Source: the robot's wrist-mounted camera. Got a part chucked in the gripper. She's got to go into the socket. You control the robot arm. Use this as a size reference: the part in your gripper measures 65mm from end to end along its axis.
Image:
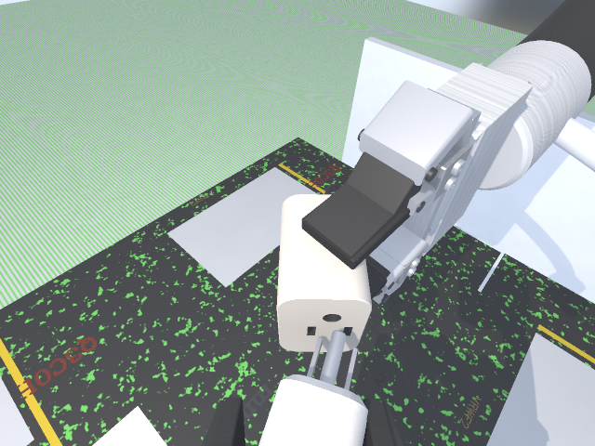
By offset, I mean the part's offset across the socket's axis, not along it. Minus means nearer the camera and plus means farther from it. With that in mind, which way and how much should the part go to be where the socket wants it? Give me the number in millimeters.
-4.8 mm
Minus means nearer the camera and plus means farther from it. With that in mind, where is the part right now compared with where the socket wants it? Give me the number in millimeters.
+4.8 mm
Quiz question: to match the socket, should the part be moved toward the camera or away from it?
Toward it
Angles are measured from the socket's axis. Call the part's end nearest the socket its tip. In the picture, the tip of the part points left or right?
right
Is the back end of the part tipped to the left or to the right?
left
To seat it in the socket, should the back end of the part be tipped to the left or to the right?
right
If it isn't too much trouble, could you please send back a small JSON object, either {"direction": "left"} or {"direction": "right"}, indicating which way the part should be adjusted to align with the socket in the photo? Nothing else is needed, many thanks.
{"direction": "left"}
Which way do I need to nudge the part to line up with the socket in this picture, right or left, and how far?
Left, 2.4 mm
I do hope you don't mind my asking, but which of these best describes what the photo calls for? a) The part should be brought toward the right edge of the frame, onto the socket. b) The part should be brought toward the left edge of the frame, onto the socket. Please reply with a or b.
b
